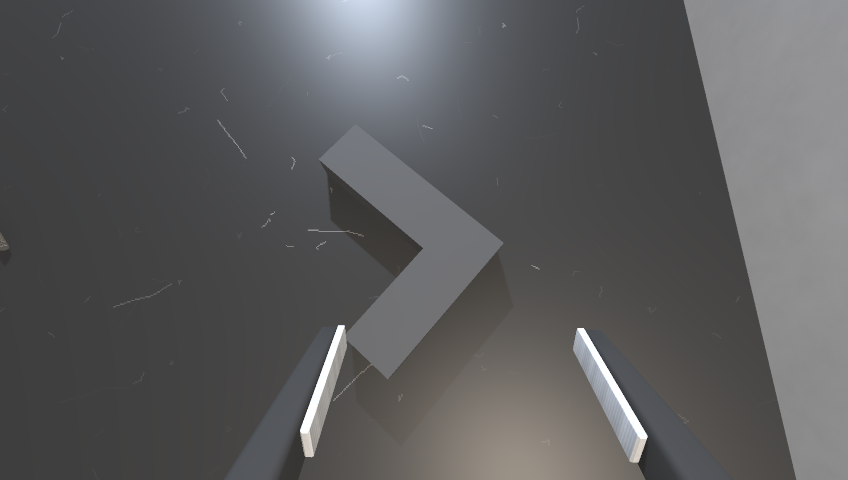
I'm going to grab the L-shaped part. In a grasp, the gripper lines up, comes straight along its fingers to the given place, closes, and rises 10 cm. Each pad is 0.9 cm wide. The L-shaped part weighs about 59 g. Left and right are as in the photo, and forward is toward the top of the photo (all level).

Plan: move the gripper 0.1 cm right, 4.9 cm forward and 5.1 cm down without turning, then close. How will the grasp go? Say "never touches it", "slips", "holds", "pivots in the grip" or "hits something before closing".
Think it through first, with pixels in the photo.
Open fingertips: (376, 234) and (527, 236)
Their height above the table: 0.9 cm
Way in: clear.
The fingers overlap it by 1.4 cm from their tips.
Width at the pads: 4.9 cm
Once gripped, the pads press on it about 20° from head-on.
Weight: about 59 g
Center of mass: (408, 241)
The pads can hold that.
Answer: holds
